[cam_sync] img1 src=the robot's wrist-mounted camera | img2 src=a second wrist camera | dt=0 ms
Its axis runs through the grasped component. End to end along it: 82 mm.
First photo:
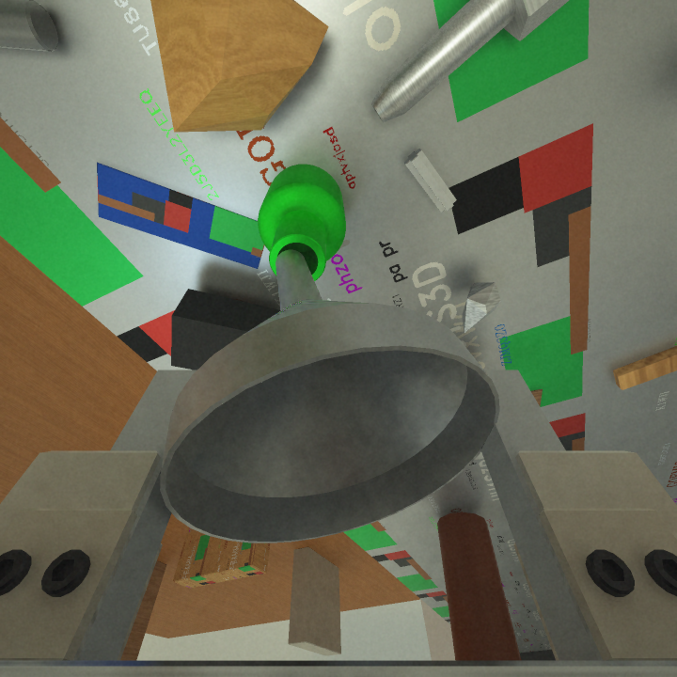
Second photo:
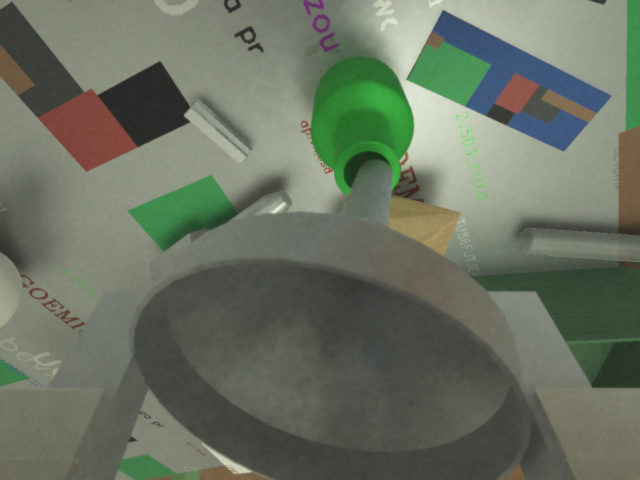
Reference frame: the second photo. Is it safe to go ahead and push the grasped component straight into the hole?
No. Swing the grasped component's tail end 11.2° right and 3.6° away from the camera, pivoting on its tip. Move the grasped component 2.5 mm left. Then guide it straight in.
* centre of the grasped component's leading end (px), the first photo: (290, 263)
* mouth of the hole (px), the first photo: (297, 261)
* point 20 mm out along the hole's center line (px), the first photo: (293, 289)
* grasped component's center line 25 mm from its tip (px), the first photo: (300, 300)
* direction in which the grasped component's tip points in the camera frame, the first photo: [-0.23, -0.62, 0.75]
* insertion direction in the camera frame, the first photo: [-0.03, -0.62, 0.78]
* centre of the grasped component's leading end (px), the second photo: (375, 175)
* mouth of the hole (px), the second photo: (367, 173)
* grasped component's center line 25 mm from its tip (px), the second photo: (364, 217)
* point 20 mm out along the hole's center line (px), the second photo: (371, 207)
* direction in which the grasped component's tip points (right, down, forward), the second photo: [0.23, -0.58, 0.78]
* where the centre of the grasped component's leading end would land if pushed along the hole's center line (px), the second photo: (375, 173)
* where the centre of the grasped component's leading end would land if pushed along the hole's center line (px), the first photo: (290, 261)
